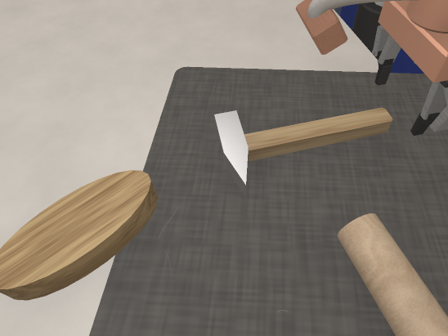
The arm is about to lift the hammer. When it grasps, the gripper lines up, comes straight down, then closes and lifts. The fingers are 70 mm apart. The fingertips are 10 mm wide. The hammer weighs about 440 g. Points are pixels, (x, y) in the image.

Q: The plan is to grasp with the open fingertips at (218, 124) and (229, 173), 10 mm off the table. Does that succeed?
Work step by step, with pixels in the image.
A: Way in: a finger hits the hammer at (221, 114).
Answer: No.
